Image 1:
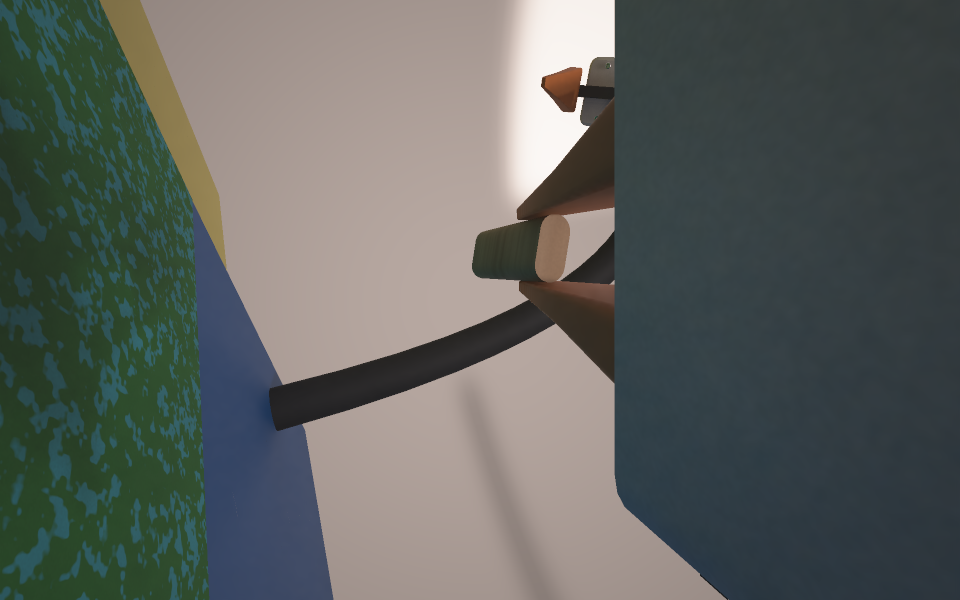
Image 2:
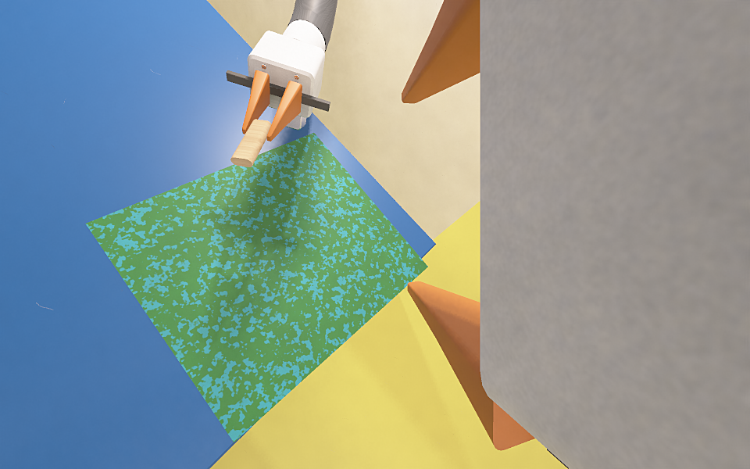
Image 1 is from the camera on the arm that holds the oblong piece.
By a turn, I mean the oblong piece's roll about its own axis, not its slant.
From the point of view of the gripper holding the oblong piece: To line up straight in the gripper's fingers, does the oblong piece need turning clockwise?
No
